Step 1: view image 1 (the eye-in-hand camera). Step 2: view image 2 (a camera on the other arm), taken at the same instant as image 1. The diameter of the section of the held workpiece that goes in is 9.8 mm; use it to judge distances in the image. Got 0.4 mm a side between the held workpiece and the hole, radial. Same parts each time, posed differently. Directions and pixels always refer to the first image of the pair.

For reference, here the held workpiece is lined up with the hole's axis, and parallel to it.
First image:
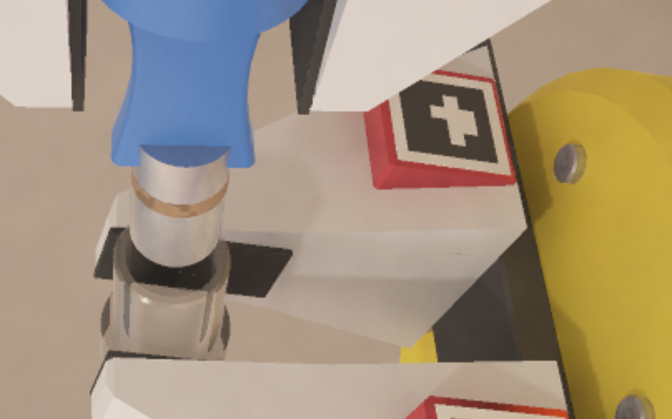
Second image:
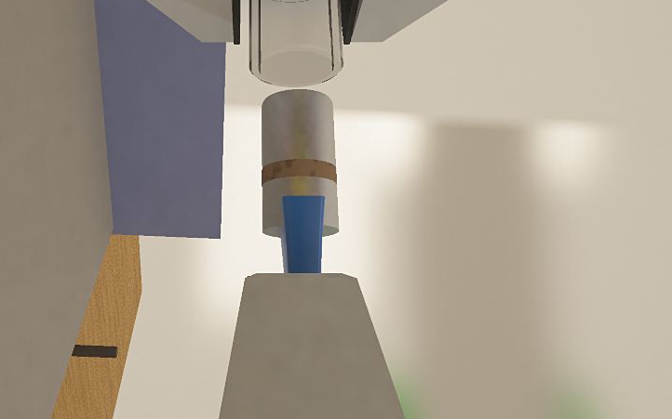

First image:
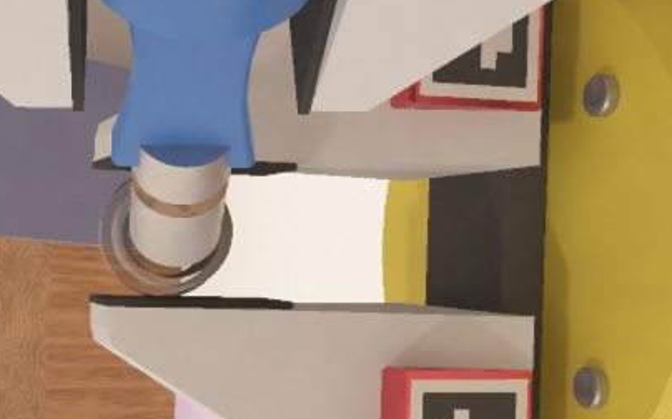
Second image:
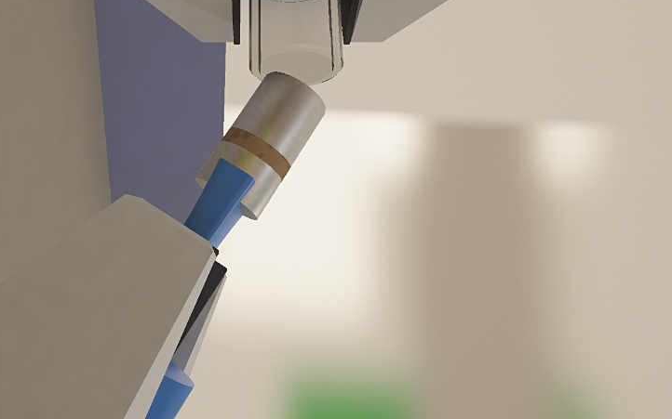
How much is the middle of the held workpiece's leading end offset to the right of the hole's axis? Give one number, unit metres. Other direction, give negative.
0.000

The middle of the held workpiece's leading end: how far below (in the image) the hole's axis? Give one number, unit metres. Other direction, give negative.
0.000
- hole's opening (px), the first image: (174, 231)
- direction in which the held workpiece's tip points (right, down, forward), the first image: [0.00, 0.52, 0.85]
